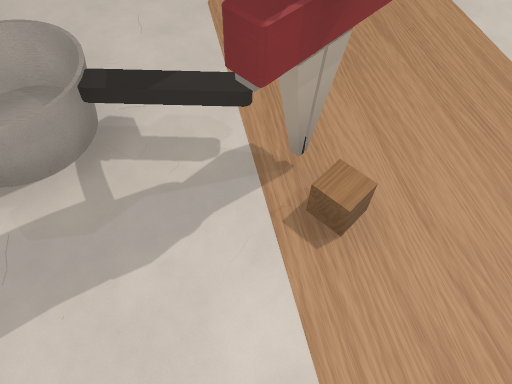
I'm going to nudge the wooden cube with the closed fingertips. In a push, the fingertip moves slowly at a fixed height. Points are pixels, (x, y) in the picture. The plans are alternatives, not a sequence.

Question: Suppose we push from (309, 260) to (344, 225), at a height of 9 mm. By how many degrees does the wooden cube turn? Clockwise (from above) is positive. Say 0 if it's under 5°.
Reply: -20

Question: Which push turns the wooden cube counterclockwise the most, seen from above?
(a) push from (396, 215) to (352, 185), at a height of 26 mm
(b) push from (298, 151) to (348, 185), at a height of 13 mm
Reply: (a)

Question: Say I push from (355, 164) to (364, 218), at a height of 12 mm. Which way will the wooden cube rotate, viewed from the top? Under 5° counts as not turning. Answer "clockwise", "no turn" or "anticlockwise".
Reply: clockwise
